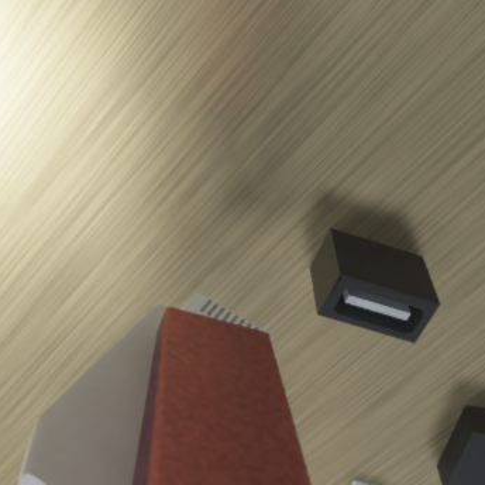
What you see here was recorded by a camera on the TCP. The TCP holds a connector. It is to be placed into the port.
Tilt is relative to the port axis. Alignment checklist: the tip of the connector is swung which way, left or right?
right
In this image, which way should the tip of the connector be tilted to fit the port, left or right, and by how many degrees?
Left, 20 degrees
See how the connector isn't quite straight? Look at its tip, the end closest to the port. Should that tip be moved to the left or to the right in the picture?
Left
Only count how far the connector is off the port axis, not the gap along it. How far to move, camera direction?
5.4 mm away from the camera.
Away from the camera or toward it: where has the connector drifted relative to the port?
Toward it
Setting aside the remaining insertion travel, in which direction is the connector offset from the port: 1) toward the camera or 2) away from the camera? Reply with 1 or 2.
1
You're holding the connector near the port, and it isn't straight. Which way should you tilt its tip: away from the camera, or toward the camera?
toward
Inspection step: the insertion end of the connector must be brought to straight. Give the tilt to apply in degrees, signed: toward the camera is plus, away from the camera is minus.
17°
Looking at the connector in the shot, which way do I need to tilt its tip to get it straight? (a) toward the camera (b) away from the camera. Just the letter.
a
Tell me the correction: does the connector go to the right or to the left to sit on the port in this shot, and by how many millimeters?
To the right, 21.2 millimeters
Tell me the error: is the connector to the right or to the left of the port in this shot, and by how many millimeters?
To the left, 21.2 millimeters
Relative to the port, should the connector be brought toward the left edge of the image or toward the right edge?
It should be brought toward the right edge.
